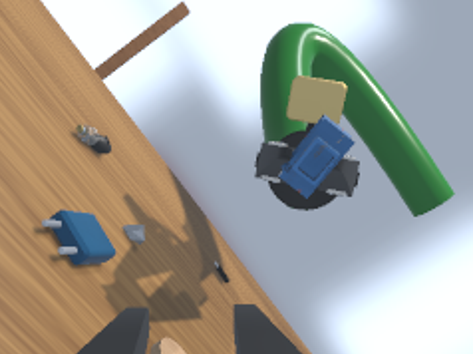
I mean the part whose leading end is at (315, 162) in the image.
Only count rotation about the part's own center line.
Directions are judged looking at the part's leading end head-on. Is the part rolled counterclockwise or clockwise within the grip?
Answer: Clockwise
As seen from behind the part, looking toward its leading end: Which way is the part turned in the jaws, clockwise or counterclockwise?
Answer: Counterclockwise
